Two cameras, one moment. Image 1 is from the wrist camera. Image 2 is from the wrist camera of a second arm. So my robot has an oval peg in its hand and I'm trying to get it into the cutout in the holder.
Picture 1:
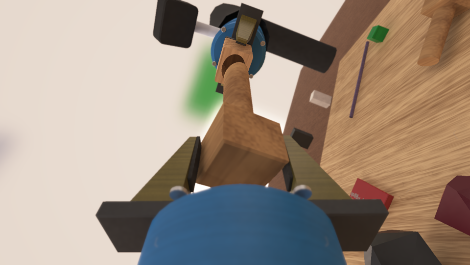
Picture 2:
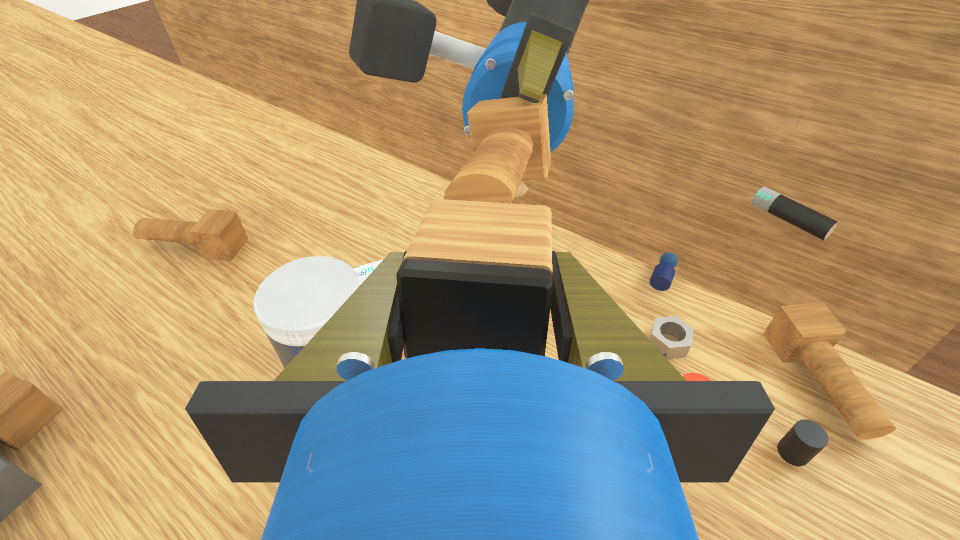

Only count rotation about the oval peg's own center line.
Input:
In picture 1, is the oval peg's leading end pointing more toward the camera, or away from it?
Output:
Away
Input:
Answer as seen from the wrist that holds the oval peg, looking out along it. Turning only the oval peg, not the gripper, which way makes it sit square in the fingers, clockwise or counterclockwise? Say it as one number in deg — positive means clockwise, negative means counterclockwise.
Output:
-28
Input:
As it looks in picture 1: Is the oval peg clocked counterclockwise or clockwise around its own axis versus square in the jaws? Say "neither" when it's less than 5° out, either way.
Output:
Clockwise
